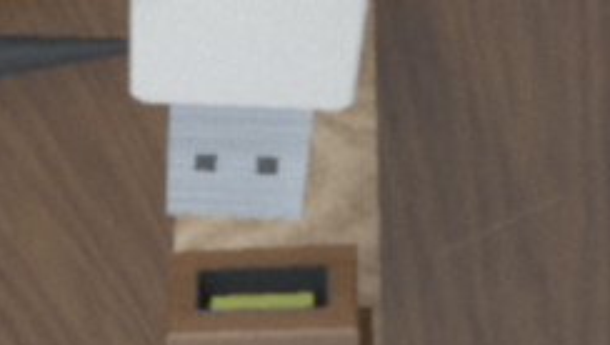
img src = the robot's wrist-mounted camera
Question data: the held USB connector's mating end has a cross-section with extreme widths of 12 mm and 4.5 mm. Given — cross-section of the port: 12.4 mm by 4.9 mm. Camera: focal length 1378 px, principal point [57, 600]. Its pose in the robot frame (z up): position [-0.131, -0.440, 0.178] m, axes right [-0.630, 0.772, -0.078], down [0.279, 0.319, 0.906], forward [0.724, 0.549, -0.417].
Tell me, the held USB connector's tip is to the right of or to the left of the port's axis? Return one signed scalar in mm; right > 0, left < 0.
-2.1
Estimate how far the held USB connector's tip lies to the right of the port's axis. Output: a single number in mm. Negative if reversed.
-2.1
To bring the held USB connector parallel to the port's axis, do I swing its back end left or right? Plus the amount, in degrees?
7° left
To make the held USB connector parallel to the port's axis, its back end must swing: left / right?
Left
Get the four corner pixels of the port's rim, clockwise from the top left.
[198, 270], [327, 265], [327, 307], [196, 311]
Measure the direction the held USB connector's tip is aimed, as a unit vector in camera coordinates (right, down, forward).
[0.04, 0.60, 0.80]
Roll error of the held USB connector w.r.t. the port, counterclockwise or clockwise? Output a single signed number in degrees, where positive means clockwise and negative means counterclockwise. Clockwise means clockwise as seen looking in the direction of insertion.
2
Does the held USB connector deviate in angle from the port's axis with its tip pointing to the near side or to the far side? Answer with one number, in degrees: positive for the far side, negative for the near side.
-12
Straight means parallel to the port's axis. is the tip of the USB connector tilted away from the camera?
no
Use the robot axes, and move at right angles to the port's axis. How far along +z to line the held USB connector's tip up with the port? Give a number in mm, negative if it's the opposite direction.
1.7
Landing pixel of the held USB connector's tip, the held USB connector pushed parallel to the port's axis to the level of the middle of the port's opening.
[238, 274]
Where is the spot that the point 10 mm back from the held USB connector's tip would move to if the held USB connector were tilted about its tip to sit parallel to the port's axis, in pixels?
[228, 121]
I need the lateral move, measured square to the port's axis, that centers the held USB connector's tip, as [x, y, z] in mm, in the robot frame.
[-1.7, 1.5, 1.7]
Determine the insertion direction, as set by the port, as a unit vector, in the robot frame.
[0.66, 0.75, 0.00]
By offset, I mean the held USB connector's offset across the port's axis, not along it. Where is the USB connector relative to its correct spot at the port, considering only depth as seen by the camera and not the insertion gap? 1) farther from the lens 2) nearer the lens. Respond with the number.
1
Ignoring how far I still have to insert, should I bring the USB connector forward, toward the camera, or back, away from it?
I should bring it forward.
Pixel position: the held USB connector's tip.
[233, 203]
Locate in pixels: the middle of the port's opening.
[261, 288]
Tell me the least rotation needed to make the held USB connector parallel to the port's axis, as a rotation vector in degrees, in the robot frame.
[-9, 8, 6]
